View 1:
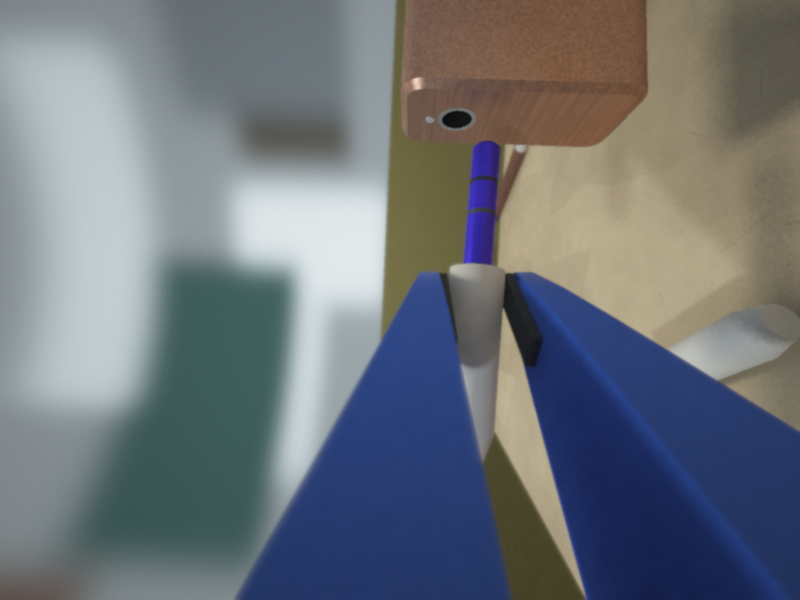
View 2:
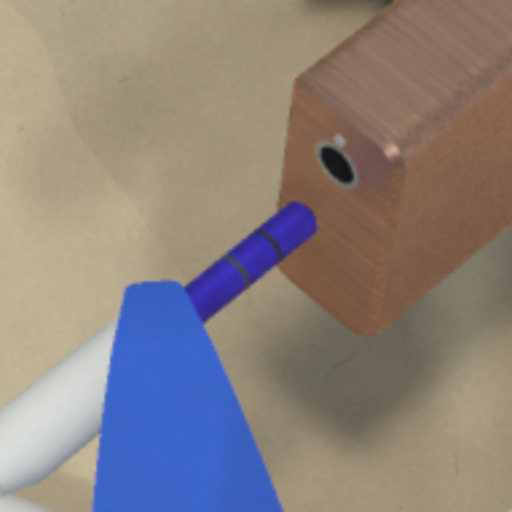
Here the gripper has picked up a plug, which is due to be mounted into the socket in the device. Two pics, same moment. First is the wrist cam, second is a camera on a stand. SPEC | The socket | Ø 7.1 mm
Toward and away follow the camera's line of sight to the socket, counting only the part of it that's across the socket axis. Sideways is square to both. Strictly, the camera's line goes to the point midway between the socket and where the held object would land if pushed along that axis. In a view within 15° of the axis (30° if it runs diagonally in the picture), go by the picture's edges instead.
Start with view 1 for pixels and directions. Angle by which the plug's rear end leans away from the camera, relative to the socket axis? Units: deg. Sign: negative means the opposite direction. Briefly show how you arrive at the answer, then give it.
If it were straight, the plug would be seen about 61° from end-on
It's seen about 59° from end-on
Its rear end leans 61 - 59 = 2° closer to the camera, so its leading end points farther from the camera
Answer: -2
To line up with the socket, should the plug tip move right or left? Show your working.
Leading end at (486, 145), socket at (456, 119)
Gap along the axis ≈ 6.3 mm
Pushed straight in, it lands at (487, 120)
Its miss has a component of 31.1 px right
Scale that way ≈ 4.29 px/mm
Offset = 31.1 / 4.29 = 7.2 mm
Answer: left
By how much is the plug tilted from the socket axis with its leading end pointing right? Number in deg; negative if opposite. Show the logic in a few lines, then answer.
Leading end at (486, 145)
50 mm back along its center line: (470, 359)
If it were straight, that would be at (480, 360)
The difference has a component of 10.3 px left
At about 4.64 px/mm, that's 10.3 / 4.64 = 2.2 mm
Its rear end leans asin(2.2 / 50) = 3° that way, so its leading end points right
Answer: 3
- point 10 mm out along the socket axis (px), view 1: (455, 159)
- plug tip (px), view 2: (305, 215)
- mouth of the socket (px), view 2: (336, 164)
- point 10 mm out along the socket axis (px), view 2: (292, 200)
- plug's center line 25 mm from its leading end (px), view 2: (197, 302)
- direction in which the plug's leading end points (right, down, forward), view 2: [0.72, -0.51, 0.46]
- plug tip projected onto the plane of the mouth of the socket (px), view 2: (333, 192)
